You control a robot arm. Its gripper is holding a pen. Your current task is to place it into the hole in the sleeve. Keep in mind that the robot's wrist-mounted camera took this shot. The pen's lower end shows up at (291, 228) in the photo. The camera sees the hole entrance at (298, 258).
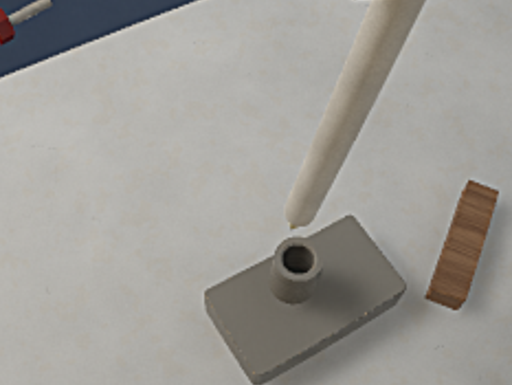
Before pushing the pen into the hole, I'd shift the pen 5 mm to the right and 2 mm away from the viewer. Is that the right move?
No. Tilt the pen's upper end 5.9 degrees to the left, pivoting on its lower end. Then make that move, and push it straight in.
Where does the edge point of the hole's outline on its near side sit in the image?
(295, 272)
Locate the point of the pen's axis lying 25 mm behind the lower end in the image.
(306, 196)
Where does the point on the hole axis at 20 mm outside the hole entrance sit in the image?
(304, 235)
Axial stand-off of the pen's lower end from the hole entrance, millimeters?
26 mm
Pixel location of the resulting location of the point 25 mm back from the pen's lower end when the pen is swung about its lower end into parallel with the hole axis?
(299, 193)
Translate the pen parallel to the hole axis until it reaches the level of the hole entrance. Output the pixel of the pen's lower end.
(284, 259)
